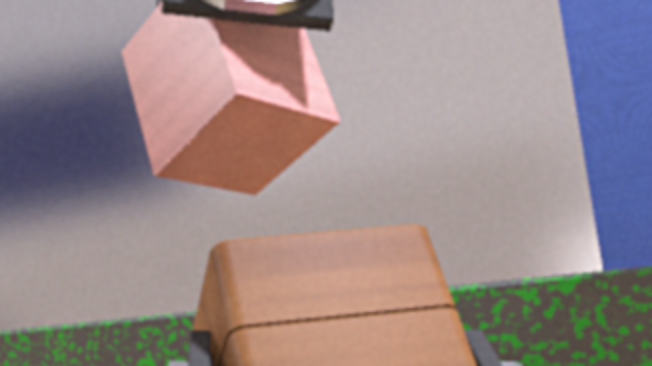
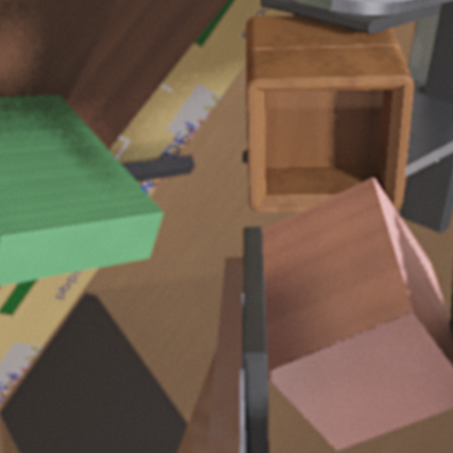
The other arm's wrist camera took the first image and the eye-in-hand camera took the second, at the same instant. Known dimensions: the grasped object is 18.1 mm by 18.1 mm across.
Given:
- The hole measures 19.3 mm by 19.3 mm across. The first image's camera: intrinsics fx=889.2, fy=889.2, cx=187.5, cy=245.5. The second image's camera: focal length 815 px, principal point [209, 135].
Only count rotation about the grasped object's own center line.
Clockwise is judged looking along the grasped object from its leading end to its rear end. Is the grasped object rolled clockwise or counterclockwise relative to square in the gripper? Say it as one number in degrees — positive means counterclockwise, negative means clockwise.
-29

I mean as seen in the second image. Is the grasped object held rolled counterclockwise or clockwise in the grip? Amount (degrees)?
29° counterclockwise

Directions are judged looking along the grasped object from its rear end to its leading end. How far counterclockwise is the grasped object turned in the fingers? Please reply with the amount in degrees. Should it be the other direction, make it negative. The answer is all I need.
29
